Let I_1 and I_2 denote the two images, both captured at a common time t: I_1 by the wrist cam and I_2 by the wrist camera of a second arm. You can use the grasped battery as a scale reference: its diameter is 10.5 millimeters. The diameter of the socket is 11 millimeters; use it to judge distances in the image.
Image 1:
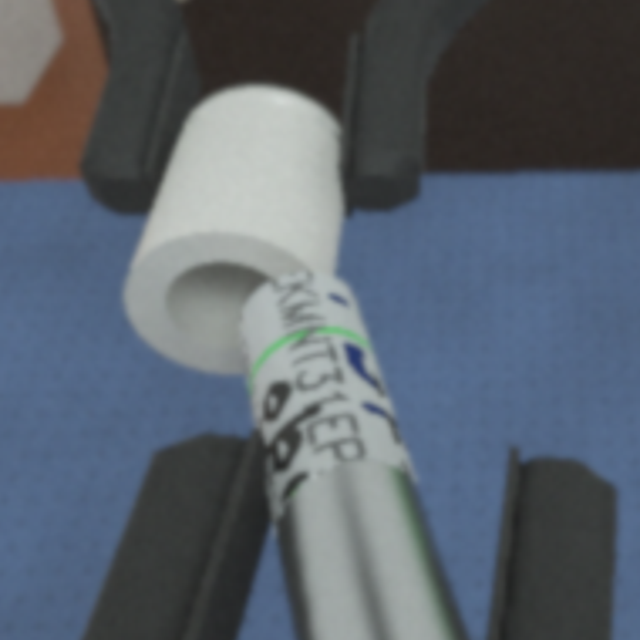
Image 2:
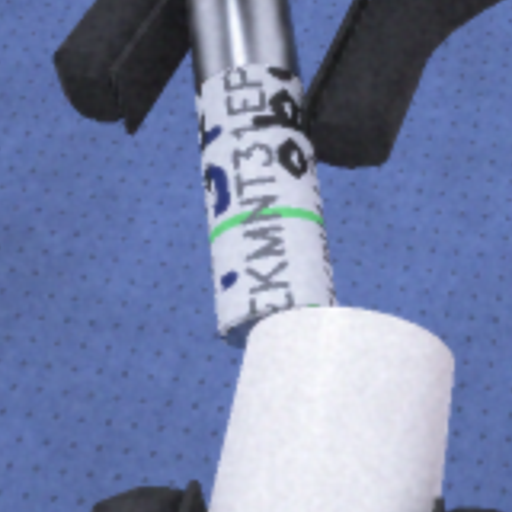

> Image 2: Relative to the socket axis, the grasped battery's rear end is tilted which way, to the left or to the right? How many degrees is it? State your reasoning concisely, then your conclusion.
Tip at (280, 331)
30 mm back along its center line: (245, 53)
If it were straight, that would be at (335, 74)
The difference has a component of 90.7 px to the left
At about 9.89 px/mm, that's 90.7 / 9.89 = 9.2 mm
Its rear end leans asin(9.2 / 30) = 18° that way, so its tip points to the right
=> 18 degrees left
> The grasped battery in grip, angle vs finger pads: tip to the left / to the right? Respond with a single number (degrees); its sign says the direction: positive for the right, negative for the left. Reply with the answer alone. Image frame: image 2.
25
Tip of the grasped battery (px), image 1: (298, 318)
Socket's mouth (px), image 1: (227, 306)
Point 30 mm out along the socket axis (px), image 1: (148, 614)
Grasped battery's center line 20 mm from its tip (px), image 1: (337, 471)
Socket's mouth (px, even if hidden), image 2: (351, 355)
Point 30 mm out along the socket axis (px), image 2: (395, 92)
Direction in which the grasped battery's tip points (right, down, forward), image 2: [0.22, 0.86, -0.45]
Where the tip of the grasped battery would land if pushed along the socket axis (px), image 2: (276, 350)
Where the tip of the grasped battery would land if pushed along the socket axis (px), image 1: (300, 304)
